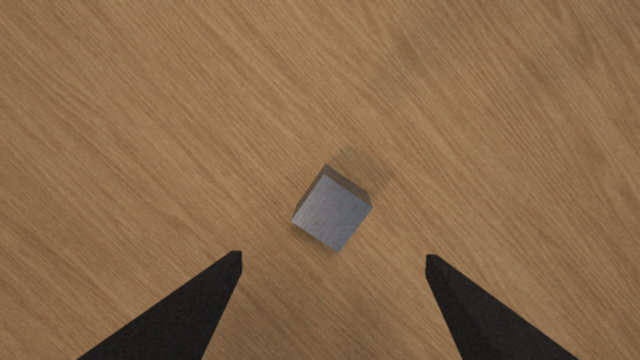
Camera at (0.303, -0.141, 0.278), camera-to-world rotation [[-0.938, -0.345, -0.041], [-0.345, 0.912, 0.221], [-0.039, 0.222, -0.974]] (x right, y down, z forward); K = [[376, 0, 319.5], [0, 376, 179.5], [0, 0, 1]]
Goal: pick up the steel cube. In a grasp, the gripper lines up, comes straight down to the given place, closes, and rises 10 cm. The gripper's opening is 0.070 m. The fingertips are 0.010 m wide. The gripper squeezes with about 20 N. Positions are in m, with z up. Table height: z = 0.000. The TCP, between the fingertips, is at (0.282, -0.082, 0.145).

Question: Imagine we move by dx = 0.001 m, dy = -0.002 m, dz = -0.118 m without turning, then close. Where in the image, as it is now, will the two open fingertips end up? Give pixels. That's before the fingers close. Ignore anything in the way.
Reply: (282, 183) and (384, 185)

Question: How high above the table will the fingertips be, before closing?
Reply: 0.027 m

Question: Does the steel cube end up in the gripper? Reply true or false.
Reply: false

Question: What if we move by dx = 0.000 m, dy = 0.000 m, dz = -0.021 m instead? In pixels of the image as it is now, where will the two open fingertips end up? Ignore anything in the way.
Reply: (253, 239) and (414, 242)

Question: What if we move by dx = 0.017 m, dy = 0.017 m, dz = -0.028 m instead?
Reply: (212, 253) and (362, 256)

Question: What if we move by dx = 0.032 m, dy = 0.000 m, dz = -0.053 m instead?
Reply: (209, 196) and (343, 197)

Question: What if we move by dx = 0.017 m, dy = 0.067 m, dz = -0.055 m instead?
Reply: (201, 311) and (325, 314)

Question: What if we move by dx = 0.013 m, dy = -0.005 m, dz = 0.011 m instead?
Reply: (205, 248) and (404, 252)

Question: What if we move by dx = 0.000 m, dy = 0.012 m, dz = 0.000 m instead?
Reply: (232, 287) and (412, 291)

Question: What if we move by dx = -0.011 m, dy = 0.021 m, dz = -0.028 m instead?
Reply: (265, 281) and (415, 284)

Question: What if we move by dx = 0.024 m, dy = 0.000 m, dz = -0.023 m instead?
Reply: (202, 219) and (361, 222)
